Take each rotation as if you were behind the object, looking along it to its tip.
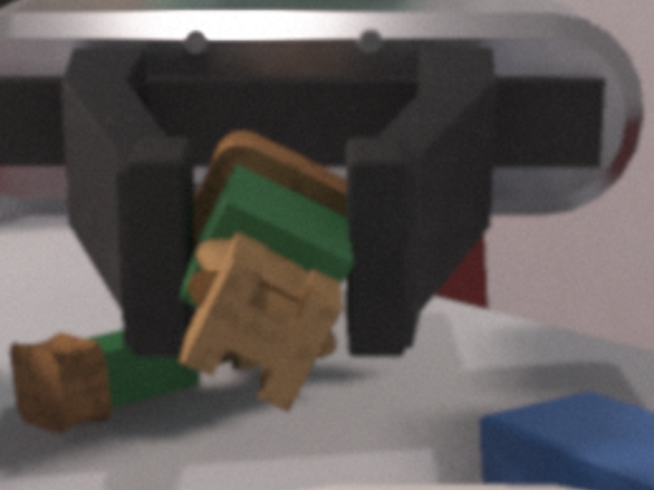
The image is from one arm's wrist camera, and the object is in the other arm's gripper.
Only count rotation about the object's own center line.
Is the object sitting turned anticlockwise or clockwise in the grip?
anticlockwise
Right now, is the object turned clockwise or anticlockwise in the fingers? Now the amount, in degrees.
anticlockwise, 26.5°
